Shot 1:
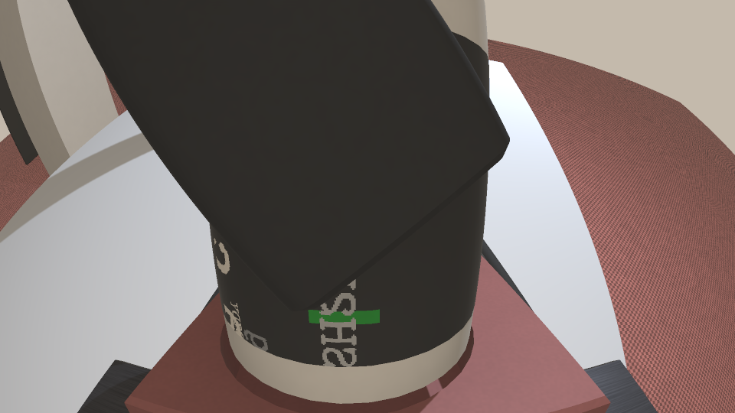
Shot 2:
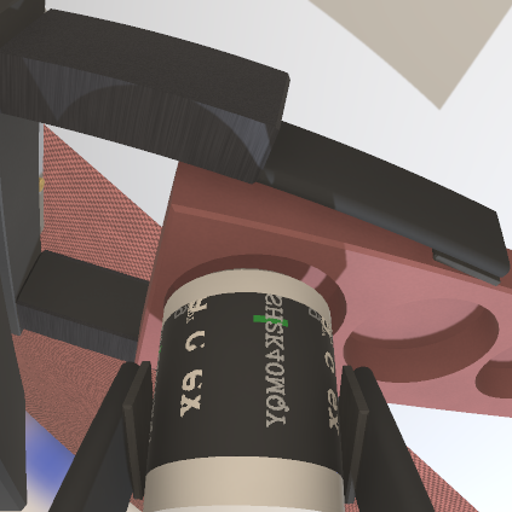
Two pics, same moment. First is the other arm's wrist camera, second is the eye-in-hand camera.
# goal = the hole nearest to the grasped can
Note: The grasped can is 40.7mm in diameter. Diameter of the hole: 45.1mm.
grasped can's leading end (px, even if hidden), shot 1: [349, 327]
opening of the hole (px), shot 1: [346, 322]
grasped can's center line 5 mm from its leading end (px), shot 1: [348, 302]
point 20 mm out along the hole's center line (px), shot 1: [343, 214]
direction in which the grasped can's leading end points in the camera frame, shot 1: [0.00, 0.98, 0.20]
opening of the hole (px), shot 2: [255, 314]
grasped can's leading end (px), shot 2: [247, 315]
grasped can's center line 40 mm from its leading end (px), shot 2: [244, 474]
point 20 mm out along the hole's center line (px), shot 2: [254, 387]
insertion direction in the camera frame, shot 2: [0.02, -0.84, 0.55]
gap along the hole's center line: 0.3 mm
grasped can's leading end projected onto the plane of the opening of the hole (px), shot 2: [247, 314]
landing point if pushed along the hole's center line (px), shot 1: [349, 328]

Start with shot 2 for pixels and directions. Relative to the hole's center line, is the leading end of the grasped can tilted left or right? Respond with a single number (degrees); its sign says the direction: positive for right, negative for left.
0

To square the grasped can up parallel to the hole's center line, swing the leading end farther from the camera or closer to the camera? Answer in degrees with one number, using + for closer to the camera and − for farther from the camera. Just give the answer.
0
